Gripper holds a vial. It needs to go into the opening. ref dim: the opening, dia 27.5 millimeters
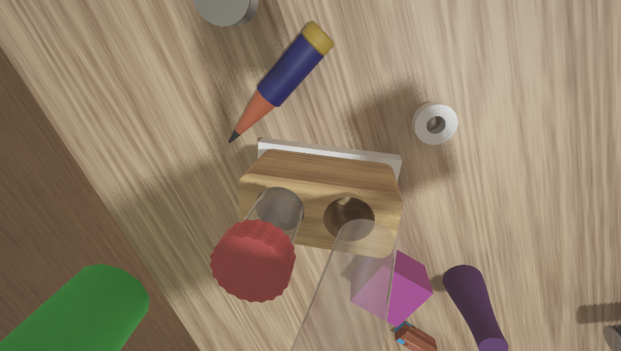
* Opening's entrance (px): x=348, y=220
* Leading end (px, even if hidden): x=366, y=241
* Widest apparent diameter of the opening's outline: 52 px
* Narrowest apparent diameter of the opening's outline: 44 px
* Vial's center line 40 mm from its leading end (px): x=345, y=319
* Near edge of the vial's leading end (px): x=366, y=220
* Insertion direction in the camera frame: [0.15, -0.38, 0.91]
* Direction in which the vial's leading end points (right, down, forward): [0.34, -0.47, 0.82]
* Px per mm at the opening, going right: 1.9
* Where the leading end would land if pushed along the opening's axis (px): x=365, y=213
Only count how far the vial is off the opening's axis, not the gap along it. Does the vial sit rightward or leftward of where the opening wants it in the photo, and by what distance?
Rightward, 8.7 mm
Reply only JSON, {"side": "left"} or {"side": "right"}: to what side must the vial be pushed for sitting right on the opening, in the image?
{"side": "left"}
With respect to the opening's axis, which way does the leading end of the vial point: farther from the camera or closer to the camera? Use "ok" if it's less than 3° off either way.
Closer
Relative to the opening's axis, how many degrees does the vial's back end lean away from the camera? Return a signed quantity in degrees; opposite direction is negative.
+6
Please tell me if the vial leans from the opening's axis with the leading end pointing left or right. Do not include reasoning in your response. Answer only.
Right
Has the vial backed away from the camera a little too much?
No
